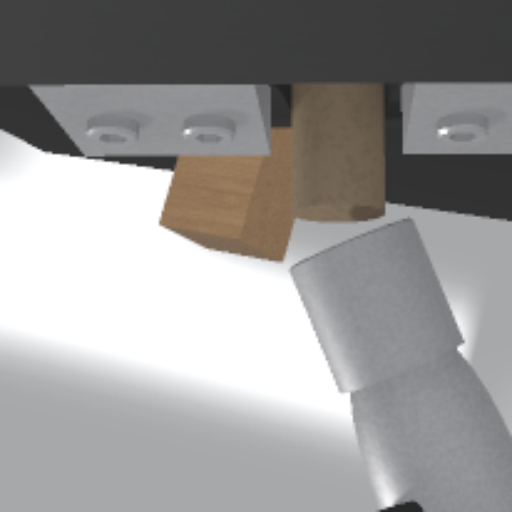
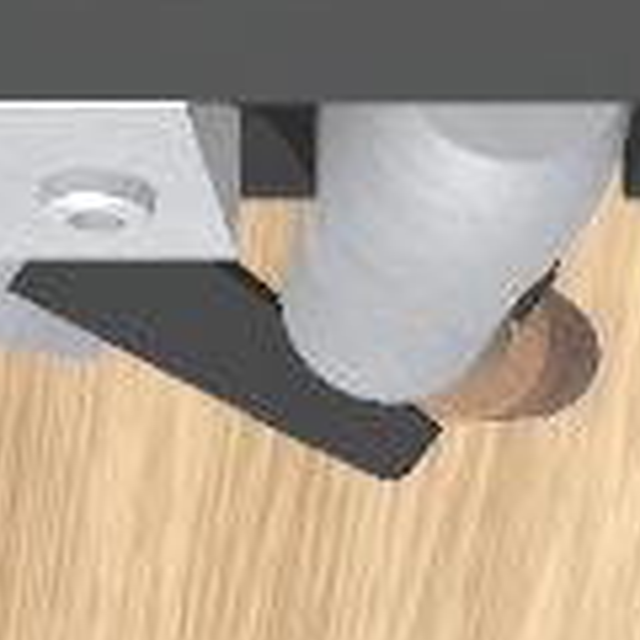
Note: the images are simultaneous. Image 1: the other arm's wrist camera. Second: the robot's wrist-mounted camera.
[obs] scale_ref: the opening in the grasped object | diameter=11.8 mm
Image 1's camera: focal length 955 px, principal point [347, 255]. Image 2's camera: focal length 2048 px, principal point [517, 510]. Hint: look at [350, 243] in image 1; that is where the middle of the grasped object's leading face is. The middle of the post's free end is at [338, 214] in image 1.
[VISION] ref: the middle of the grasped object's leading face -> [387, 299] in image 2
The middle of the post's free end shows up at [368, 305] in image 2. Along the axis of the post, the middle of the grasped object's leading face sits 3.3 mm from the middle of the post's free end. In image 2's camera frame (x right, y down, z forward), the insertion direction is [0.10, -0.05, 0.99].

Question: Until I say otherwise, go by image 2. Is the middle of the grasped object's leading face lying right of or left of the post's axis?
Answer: Right
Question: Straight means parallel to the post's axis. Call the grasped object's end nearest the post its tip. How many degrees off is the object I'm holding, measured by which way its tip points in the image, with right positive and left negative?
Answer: -17°
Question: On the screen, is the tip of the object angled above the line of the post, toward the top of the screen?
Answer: No
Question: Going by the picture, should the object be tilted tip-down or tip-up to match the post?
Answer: tip-up
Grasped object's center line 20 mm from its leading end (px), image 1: [414, 396]
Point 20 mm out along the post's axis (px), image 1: [339, 382]
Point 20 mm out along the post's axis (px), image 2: [318, 290]
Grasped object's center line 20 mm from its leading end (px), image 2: [431, 210]
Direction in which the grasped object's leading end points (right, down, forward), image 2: [-0.21, 0.20, 0.96]
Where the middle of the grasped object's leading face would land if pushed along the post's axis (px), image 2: [394, 302]
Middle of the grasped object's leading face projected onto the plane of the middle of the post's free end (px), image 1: [350, 216]
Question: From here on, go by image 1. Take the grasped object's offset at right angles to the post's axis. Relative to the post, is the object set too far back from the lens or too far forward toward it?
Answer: Too far back from the lens, 1.5 mm.
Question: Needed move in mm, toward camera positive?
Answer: 1.5 mm
